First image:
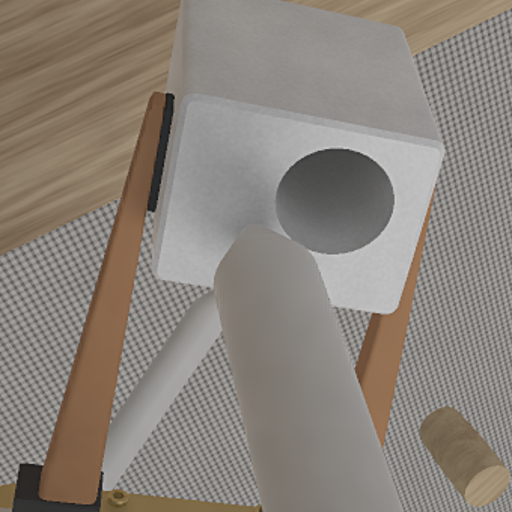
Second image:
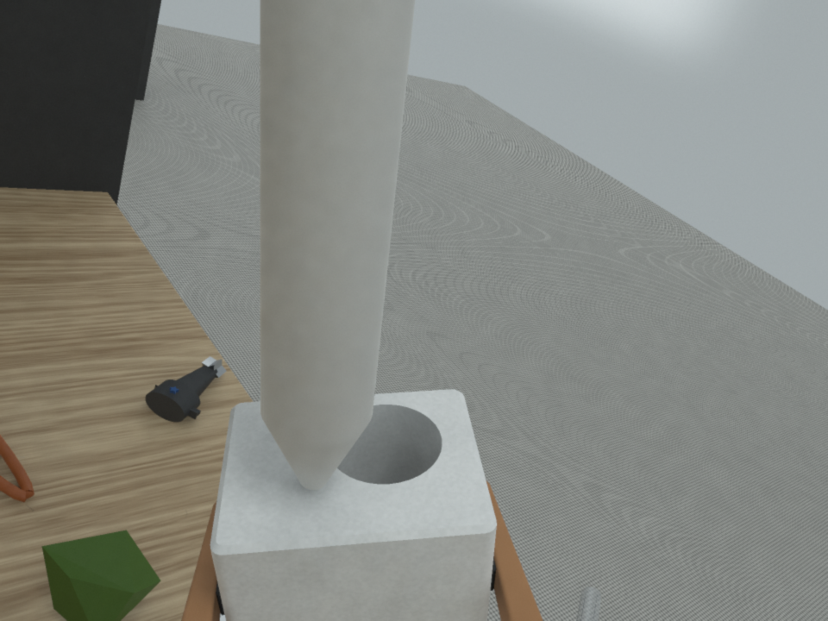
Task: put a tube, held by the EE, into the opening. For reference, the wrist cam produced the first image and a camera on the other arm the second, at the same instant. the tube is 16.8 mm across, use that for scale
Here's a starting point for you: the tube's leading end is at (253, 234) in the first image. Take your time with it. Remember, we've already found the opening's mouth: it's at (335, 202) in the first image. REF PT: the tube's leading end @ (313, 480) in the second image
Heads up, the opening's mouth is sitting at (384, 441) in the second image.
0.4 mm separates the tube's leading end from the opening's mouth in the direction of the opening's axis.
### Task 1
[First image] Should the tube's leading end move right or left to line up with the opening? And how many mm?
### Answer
14.1 mm right
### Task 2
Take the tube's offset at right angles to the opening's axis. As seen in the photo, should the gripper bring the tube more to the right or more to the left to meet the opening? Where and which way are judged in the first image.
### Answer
It should bring it more to the right.
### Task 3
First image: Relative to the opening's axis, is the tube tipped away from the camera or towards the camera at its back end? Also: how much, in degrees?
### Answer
1° away
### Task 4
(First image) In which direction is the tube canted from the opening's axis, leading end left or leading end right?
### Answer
left
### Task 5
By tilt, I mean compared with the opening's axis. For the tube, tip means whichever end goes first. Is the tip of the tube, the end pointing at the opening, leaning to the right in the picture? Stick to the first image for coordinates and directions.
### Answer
No
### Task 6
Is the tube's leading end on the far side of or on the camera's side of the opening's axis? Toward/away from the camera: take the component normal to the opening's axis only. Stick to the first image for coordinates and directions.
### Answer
far side
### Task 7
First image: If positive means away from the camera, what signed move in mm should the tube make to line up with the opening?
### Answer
-3.9 mm
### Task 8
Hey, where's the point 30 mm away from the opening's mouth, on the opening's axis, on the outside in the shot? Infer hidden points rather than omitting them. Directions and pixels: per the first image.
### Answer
(353, 299)
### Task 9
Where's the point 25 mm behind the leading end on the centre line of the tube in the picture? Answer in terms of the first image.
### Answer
(277, 317)
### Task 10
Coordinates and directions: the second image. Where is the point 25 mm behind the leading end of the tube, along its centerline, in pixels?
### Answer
(319, 353)
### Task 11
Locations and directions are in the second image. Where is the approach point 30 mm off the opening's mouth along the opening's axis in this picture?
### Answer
(381, 292)
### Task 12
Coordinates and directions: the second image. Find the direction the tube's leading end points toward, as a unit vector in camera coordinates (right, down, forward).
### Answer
[-0.11, 0.85, 0.52]
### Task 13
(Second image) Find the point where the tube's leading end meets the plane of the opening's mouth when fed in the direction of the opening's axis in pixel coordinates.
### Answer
(313, 482)
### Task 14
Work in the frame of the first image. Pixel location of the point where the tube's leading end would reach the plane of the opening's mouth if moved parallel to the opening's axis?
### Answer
(253, 233)
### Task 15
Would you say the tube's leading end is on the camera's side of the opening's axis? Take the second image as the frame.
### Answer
yes
